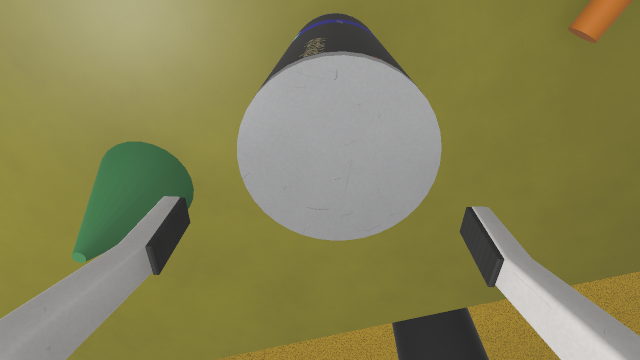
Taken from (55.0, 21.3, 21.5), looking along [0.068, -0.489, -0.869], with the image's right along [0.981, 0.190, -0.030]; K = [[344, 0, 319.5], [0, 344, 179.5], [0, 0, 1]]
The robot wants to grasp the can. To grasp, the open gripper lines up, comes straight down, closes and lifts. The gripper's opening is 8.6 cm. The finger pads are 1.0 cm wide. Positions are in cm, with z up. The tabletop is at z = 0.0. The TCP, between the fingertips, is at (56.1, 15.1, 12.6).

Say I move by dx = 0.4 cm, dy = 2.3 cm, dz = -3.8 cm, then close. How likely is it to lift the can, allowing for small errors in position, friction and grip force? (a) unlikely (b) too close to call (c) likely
c

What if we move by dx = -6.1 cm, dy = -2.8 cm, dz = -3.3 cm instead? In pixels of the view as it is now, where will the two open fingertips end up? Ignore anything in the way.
(72, 193) and (273, 200)

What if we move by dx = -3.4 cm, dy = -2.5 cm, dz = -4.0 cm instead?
(143, 191) and (337, 198)

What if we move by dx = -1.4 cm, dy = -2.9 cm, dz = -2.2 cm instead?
(172, 230) and (382, 237)

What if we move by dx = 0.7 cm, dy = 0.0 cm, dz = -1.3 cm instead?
(223, 192) and (469, 200)
